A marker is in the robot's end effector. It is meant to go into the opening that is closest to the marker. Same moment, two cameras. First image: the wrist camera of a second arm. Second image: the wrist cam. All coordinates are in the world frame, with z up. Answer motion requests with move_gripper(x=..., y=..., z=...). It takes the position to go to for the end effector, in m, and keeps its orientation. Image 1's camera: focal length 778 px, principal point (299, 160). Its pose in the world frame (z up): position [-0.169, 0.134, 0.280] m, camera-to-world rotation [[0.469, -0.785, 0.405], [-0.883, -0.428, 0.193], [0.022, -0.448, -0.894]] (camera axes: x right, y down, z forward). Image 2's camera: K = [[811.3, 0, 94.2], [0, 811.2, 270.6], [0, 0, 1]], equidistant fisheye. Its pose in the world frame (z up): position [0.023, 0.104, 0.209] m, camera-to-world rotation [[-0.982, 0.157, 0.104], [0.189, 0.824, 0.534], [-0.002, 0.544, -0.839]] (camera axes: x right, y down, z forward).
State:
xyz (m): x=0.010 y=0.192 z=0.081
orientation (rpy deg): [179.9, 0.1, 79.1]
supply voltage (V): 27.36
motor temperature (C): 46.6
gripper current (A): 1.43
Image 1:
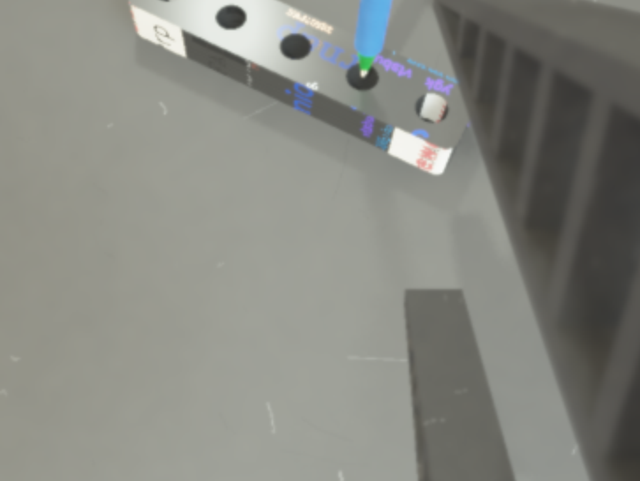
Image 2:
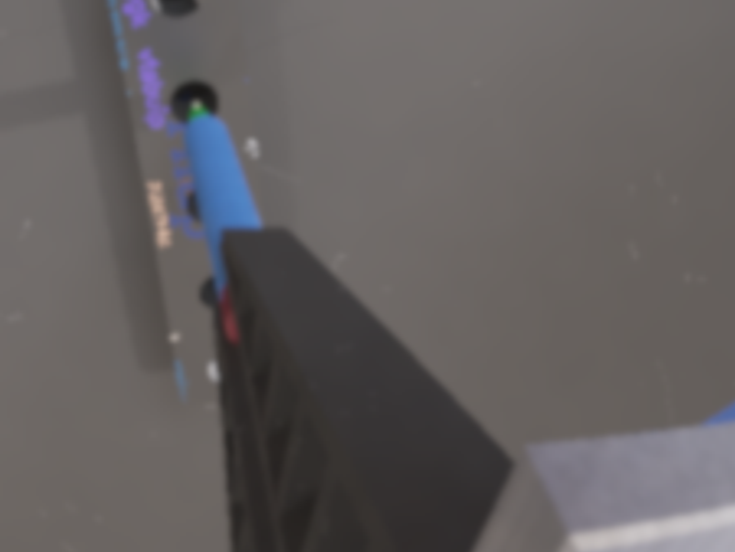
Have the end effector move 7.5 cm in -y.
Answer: move_gripper(x=0.010, y=0.117, z=0.081)
